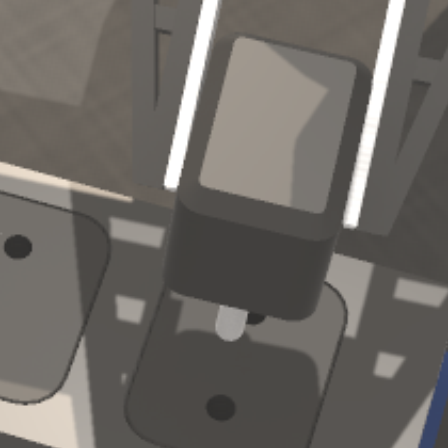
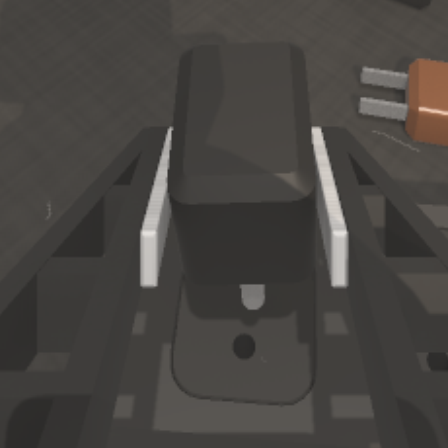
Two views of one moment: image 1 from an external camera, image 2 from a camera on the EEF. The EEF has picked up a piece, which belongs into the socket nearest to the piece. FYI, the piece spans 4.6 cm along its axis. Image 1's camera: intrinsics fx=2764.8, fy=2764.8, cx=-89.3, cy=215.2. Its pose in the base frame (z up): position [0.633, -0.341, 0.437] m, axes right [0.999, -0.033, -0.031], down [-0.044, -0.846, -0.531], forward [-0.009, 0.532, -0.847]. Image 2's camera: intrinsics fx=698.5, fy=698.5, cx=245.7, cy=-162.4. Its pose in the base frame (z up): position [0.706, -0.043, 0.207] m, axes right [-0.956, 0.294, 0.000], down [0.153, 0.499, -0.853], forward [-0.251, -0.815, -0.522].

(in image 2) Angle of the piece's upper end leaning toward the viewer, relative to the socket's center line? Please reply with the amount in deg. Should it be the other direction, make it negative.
-0.6
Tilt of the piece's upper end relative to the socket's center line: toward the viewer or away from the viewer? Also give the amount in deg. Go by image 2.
0.6 degrees away
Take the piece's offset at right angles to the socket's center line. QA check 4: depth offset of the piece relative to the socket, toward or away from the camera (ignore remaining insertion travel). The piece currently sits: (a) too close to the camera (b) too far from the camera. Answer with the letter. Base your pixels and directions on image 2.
a
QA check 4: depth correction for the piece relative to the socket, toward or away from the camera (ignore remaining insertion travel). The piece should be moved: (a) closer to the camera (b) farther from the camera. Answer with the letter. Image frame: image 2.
b
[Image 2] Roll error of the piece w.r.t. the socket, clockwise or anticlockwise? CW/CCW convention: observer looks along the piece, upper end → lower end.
anticlockwise
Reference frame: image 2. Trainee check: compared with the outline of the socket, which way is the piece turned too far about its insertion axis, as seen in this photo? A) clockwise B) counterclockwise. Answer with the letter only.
B
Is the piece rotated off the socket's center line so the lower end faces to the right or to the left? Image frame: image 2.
right
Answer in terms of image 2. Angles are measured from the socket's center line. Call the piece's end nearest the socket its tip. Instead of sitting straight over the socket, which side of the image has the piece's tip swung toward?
Right
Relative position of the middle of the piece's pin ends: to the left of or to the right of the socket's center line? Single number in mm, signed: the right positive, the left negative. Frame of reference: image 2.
1.2
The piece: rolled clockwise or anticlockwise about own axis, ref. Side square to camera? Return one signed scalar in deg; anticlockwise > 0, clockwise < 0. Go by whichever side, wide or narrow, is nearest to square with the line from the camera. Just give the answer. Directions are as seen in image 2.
-4.4
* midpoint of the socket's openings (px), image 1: [236, 359]
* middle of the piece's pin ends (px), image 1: [241, 279]
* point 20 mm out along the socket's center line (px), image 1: [245, 298]
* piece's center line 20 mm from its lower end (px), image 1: [256, 214]
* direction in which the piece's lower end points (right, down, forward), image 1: [-0.02, 0.51, 0.86]
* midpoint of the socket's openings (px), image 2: [247, 298]
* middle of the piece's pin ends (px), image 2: [253, 249]
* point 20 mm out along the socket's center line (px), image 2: [247, 250]
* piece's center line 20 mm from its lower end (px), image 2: [248, 191]
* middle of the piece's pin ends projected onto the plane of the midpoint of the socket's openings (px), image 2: [252, 305]
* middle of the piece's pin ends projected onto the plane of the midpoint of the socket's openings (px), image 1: [231, 350]
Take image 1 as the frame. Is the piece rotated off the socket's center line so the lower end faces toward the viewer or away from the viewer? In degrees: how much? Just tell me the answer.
0.8 degrees away
